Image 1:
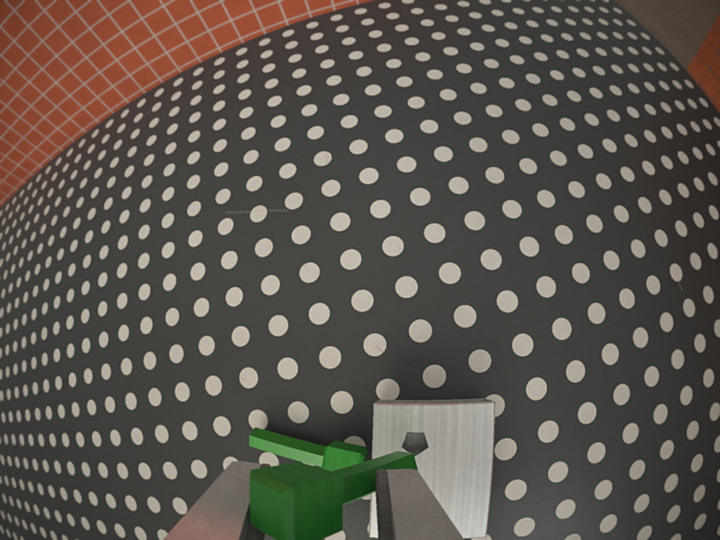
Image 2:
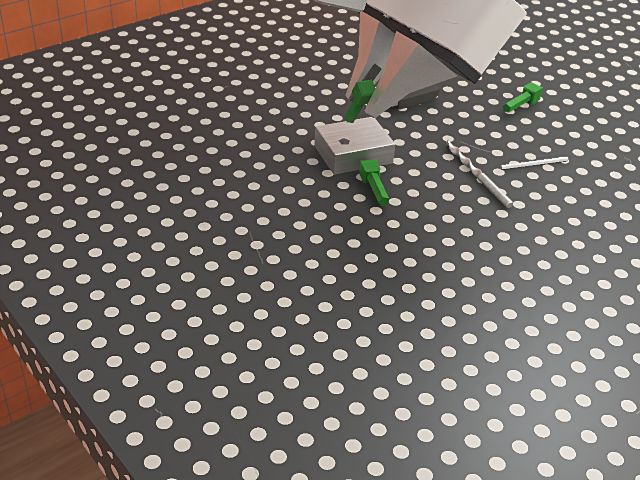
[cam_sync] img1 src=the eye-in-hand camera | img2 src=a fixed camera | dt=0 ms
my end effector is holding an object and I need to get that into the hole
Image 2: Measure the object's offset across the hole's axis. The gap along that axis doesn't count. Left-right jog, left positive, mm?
2 mm
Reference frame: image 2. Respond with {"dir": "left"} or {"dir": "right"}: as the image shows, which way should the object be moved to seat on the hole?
{"dir": "left"}
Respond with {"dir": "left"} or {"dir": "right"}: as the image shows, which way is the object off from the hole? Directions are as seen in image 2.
{"dir": "right"}
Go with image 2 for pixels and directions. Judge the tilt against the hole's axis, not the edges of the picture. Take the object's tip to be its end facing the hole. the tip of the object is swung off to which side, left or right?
left
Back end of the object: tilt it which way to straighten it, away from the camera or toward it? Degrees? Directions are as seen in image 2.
Away from the camera, 26°
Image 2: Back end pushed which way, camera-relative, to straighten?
Away from the camera.
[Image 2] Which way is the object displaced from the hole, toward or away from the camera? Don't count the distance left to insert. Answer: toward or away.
toward
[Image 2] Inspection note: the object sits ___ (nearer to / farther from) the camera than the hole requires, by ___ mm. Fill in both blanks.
Nearer to, 1 mm
